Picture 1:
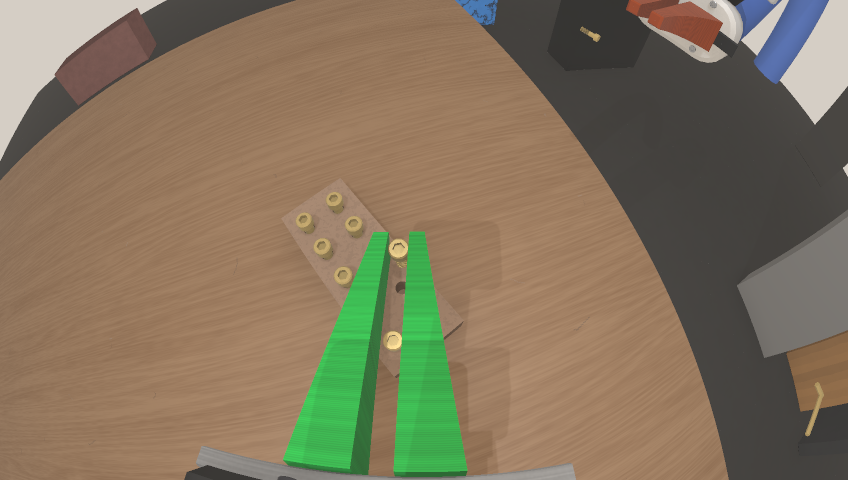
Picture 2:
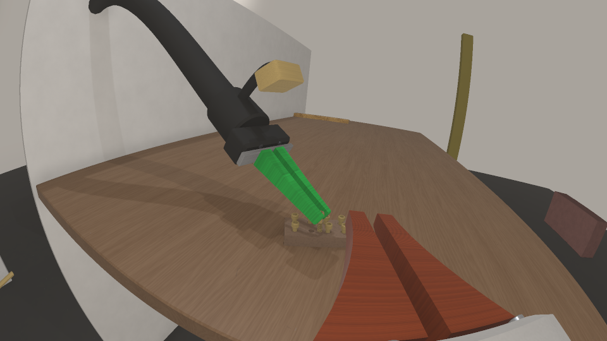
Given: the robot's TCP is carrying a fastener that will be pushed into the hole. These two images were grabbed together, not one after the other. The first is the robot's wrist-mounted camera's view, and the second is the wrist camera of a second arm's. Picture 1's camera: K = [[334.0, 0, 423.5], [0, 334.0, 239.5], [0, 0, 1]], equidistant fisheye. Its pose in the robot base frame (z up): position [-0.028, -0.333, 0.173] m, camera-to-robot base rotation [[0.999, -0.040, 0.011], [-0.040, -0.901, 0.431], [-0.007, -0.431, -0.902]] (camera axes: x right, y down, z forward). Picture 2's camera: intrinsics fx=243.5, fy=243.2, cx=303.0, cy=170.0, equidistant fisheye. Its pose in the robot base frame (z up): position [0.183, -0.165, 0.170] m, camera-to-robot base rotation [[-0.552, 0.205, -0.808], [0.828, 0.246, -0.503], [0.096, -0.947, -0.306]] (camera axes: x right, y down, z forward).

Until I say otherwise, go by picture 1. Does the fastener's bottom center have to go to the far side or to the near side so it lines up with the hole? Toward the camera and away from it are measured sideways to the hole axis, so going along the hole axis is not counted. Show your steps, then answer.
Picture 1: bottom at (402, 262), hole at (402, 287)
Picture 2: bottom at (319, 231), hole at (311, 230)
Let g be the gap along the axis, d the offset away from picture 1's camera, and s the offset to the right in picture 1
s ≈ 2.6 mm
In picture 1 it looks 12.2 mm out along the axis: 0.31 g + 0.95 d - 0.02 s = 12.2
In picture 2 it looks 1.2 mm out along the axis: 0.85 g - 0.17 d - 0.5 s = 1.2
Solving: g = 5.2 mm, d = 11.2 mm
So: near side
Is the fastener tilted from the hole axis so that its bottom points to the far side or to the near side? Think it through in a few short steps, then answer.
If it were straight, the fastener would be seen about 22° from end-on
It's seen about 15° from end-on
Its back end leans 22 - 15 = 7° to the near side, so its bottom points to the far side
So: far side
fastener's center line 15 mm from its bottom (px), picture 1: (400, 254)
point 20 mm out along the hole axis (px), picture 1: (399, 274)
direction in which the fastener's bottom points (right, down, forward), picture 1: [0.01, 0.31, 0.95]
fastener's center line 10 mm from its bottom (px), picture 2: (320, 223)
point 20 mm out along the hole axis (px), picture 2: (313, 216)
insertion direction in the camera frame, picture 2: [-0.10, 0.95, 0.31]
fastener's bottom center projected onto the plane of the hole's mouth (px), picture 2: (319, 234)
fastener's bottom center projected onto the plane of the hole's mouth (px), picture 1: (403, 266)
